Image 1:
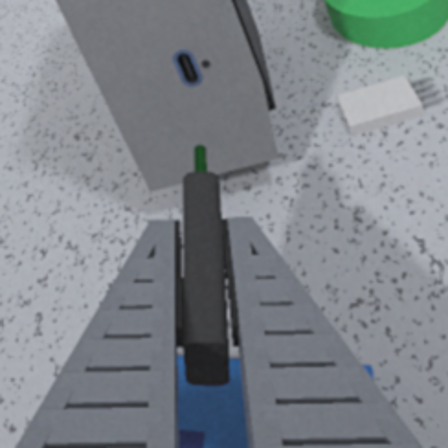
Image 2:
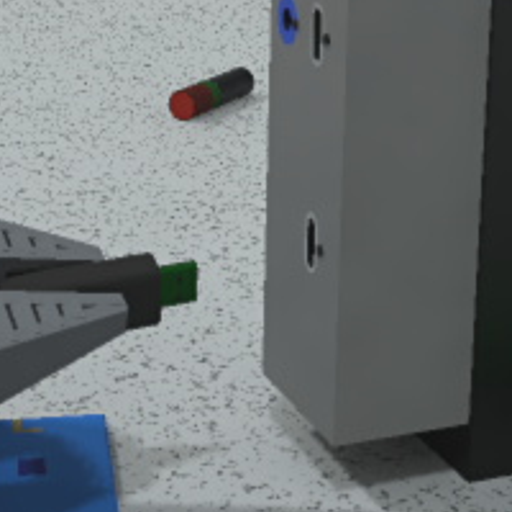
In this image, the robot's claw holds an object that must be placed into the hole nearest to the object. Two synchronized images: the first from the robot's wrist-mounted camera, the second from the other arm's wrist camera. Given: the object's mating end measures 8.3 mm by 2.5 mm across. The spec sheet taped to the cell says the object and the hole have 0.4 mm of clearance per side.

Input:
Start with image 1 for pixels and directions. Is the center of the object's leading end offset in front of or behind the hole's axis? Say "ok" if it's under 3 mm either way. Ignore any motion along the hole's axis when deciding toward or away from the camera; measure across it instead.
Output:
behind
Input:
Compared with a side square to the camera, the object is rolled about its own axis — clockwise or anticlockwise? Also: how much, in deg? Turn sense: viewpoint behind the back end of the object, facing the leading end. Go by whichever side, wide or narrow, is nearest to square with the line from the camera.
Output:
0°
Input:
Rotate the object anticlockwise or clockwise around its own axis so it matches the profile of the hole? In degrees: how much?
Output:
anticlockwise, 17°
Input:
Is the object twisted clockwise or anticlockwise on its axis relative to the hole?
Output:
clockwise
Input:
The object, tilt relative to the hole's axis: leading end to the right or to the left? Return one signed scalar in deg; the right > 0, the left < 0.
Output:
1
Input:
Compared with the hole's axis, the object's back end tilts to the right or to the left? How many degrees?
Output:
left, 1°
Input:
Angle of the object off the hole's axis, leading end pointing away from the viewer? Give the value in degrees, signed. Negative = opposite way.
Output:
-6
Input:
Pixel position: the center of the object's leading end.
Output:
[200, 158]
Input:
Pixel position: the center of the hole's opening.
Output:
[187, 68]
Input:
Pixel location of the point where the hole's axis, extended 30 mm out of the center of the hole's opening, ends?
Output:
[191, 182]
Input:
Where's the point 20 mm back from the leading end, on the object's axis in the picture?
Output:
[203, 268]
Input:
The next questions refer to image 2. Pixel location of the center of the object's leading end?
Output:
[196, 280]
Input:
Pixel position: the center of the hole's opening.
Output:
[311, 242]
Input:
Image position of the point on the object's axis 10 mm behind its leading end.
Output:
[138, 291]
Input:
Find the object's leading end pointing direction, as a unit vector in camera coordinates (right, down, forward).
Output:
[0.92, -0.13, 0.37]
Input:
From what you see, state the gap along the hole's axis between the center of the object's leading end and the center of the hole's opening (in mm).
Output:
21.4 mm
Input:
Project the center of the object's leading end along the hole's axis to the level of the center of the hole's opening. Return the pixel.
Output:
[312, 266]
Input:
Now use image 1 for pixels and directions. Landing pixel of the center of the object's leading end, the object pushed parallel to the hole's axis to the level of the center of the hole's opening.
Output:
[196, 81]
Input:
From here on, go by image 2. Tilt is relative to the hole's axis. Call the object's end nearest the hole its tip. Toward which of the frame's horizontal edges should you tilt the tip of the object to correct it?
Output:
Toward the bottom edge
